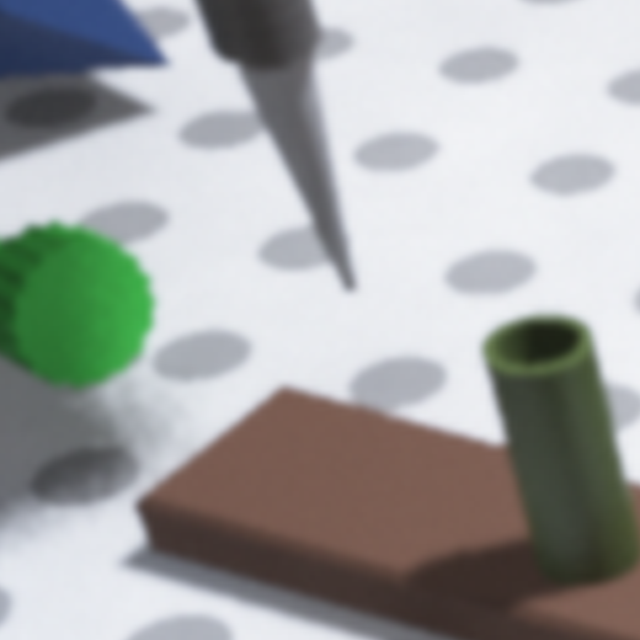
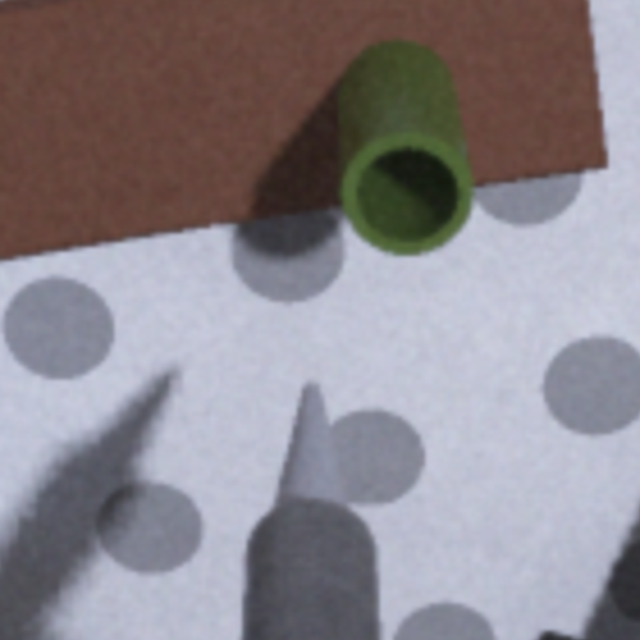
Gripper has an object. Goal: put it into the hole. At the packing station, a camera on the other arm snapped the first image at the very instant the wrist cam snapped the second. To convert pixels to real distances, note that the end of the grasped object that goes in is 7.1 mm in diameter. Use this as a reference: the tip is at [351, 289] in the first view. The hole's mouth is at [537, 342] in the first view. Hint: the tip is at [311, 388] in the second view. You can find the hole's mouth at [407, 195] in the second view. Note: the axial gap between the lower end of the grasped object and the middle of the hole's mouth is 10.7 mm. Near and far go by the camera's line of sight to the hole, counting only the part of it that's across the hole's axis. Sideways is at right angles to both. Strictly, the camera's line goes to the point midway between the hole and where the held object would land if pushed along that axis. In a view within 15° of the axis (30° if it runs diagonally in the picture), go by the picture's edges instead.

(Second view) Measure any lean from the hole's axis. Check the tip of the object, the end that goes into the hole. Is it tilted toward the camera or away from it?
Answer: Toward the camera

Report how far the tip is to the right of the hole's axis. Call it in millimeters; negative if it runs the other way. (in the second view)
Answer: -9.0
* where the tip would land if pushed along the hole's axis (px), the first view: [379, 380]
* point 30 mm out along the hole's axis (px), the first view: [470, 76]
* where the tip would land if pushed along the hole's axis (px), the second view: [311, 335]

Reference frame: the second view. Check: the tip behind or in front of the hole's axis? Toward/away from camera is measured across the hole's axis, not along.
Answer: behind
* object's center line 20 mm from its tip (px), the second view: [311, 509]
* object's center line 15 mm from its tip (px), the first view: [306, 153]
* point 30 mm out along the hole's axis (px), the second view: [423, 338]
